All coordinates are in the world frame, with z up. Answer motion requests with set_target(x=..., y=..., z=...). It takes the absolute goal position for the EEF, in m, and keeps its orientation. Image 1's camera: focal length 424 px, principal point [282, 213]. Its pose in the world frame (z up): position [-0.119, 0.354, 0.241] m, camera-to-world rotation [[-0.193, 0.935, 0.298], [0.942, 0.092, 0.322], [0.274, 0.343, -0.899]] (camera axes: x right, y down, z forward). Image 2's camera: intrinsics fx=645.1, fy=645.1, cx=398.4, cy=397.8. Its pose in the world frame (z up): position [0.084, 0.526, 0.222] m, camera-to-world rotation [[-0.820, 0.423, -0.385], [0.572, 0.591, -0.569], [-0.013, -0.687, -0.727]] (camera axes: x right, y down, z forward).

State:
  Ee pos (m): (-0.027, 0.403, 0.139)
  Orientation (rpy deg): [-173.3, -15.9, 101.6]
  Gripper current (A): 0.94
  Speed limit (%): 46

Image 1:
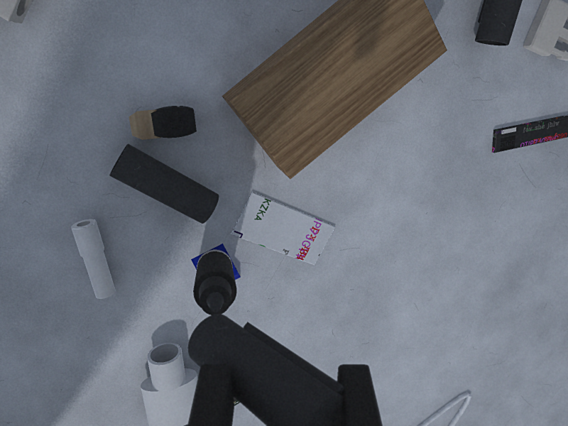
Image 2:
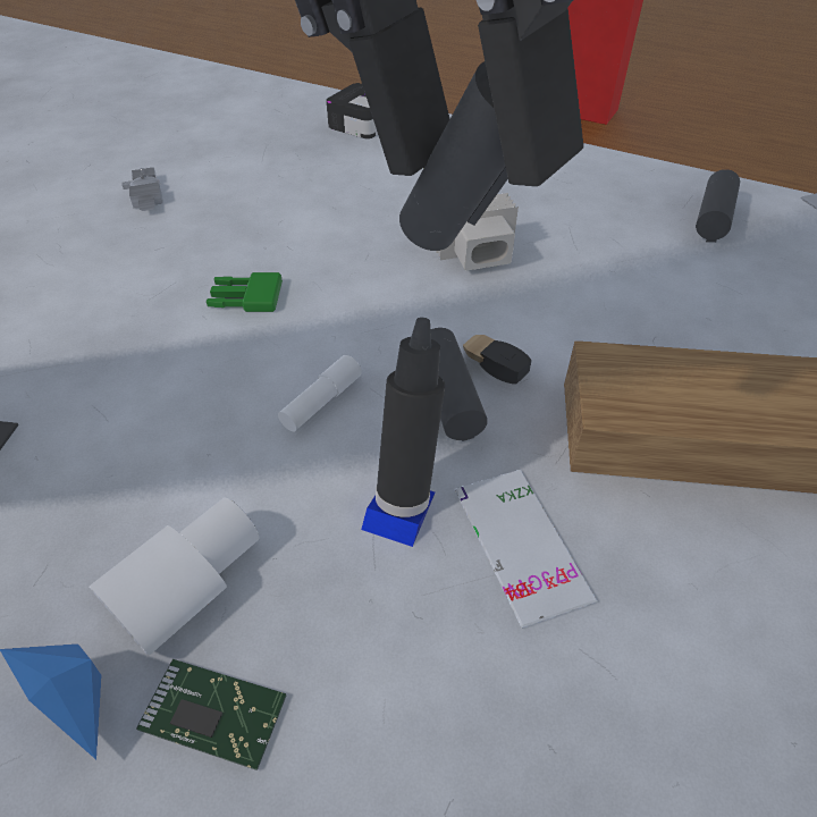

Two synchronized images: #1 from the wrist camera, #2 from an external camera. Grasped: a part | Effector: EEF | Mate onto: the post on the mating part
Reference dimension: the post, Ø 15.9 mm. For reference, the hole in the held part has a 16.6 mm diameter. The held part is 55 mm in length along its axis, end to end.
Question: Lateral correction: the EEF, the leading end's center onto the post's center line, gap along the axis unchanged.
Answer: set_target(x=-0.028, y=0.405, z=0.139)
